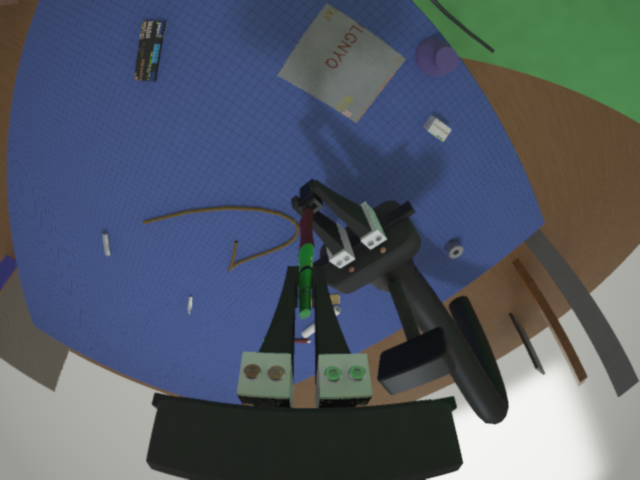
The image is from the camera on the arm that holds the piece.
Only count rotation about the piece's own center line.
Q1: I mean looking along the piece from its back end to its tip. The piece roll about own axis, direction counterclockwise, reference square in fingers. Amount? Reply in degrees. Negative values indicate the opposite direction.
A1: -20
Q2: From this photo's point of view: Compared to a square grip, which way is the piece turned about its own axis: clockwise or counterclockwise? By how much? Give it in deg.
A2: clockwise, 20 degrees
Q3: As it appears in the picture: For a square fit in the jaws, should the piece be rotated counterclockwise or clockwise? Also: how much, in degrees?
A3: counterclockwise, 20 degrees
